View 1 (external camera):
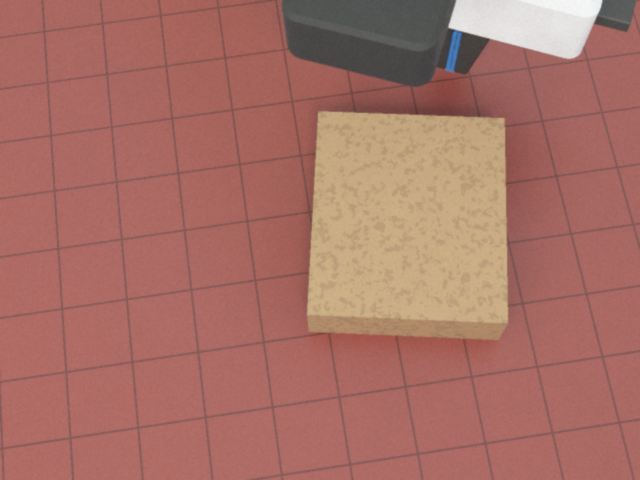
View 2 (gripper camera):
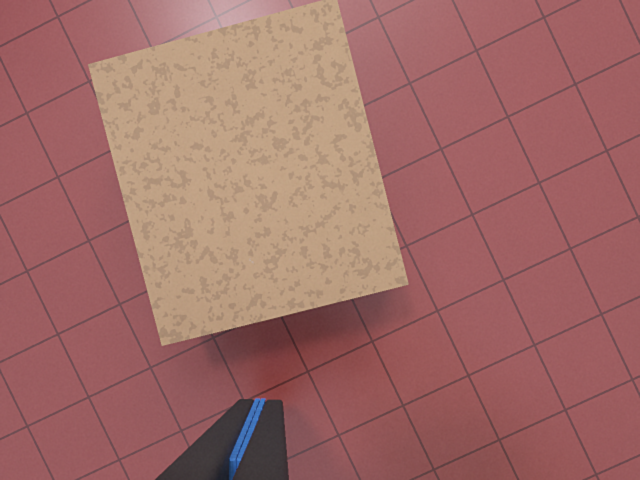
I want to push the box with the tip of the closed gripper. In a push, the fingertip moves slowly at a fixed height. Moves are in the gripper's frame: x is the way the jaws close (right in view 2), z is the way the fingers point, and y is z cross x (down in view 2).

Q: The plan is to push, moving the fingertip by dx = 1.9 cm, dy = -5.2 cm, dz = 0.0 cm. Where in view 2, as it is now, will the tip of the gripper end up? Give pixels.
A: (322, 263)

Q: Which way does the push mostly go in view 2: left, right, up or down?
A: up

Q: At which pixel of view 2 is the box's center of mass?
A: (256, 180)

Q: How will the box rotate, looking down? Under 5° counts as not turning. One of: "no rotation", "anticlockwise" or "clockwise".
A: anticlockwise

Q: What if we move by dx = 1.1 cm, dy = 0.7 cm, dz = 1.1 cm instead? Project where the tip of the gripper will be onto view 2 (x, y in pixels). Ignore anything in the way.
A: (298, 422)
